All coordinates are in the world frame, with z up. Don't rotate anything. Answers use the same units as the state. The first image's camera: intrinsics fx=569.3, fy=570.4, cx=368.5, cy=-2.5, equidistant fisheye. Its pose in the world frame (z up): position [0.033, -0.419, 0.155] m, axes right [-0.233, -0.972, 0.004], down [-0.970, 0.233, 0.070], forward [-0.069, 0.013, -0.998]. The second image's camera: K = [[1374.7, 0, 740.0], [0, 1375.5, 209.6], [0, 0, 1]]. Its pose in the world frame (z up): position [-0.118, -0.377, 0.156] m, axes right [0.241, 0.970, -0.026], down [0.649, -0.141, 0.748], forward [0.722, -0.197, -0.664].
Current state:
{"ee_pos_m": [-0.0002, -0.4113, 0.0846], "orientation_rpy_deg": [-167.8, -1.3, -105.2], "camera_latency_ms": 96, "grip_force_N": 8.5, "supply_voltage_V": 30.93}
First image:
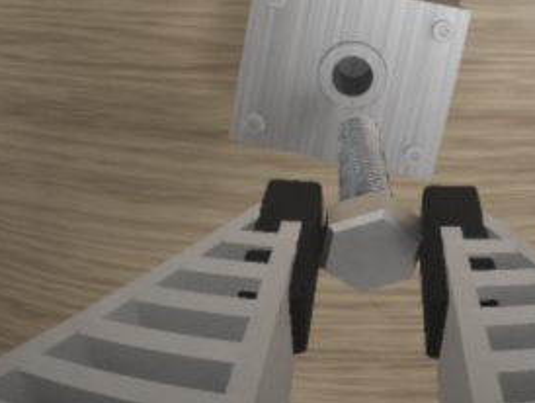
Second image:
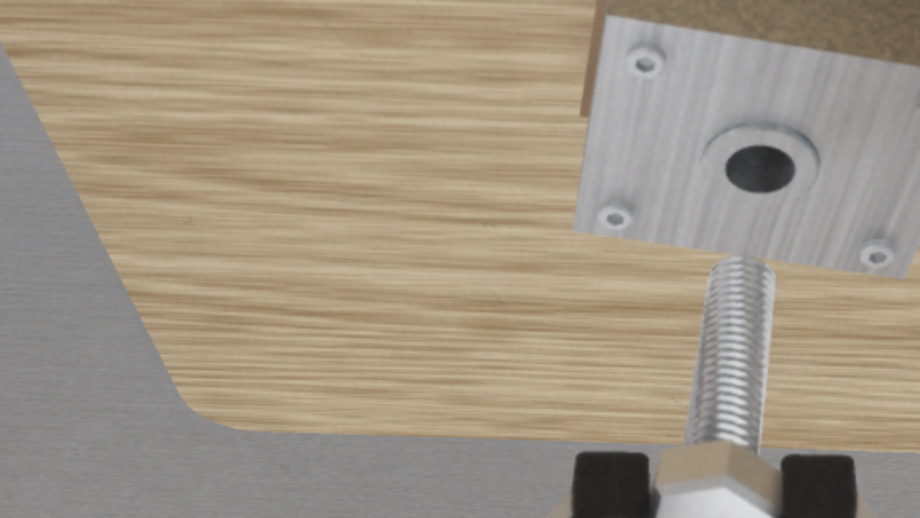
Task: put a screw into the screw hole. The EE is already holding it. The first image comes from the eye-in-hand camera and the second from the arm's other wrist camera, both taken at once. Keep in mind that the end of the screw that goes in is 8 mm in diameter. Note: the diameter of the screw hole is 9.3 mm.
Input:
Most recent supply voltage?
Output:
30.93 V

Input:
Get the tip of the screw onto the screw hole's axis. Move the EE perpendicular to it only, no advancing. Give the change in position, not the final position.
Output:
[0.0059, 0.0004, 0.0000]

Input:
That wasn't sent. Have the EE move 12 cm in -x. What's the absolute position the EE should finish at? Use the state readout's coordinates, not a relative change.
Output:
[-0.1202, -0.4113, 0.0846]
